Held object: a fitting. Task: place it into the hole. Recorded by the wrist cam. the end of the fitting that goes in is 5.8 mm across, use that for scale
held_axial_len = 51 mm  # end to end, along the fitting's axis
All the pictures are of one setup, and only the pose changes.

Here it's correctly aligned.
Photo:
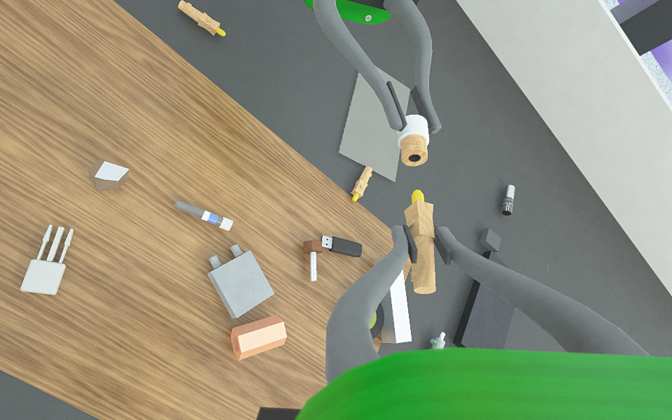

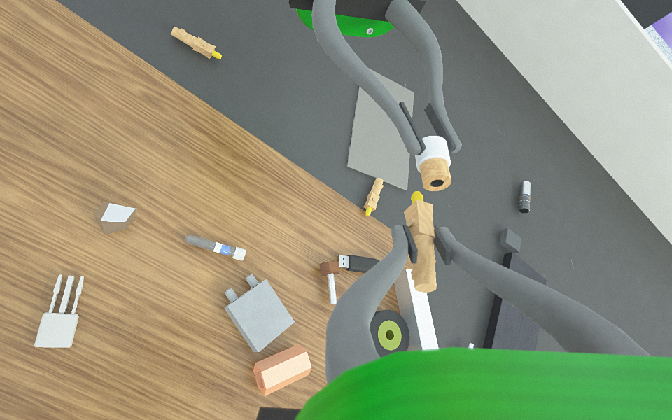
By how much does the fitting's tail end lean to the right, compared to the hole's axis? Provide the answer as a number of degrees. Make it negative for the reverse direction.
-2
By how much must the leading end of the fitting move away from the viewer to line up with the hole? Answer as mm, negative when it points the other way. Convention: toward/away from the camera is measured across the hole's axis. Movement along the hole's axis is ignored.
-3
